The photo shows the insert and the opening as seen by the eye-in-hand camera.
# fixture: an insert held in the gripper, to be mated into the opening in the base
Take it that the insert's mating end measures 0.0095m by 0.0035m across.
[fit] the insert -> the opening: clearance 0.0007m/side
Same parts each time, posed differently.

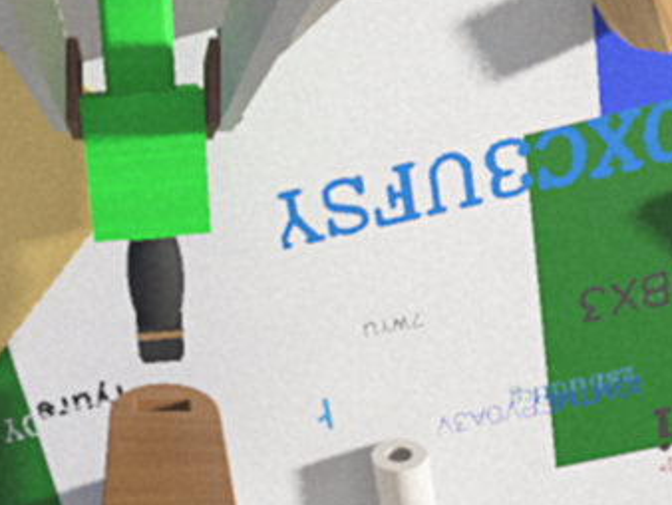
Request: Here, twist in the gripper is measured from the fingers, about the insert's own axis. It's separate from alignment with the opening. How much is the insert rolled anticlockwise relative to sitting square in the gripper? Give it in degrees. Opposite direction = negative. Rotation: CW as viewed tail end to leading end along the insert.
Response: 1
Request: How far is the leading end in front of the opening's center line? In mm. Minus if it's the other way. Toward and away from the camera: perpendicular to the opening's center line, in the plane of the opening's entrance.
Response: -5.5
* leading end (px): (162, 360)

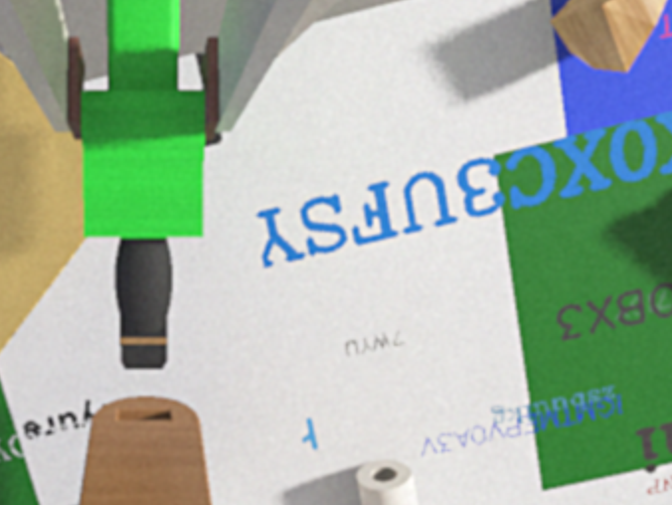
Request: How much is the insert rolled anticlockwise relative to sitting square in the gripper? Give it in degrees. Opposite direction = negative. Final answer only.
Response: 0
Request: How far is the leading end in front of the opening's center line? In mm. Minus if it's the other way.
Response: 0.3
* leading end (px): (143, 367)
